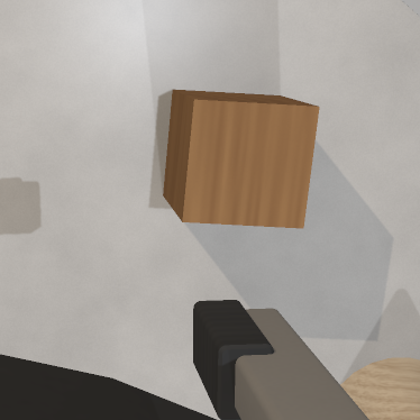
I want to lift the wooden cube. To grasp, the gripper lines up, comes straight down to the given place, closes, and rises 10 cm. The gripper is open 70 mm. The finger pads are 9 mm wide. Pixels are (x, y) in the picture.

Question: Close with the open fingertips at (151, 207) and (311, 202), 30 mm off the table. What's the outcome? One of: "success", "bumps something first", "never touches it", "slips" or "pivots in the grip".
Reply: success
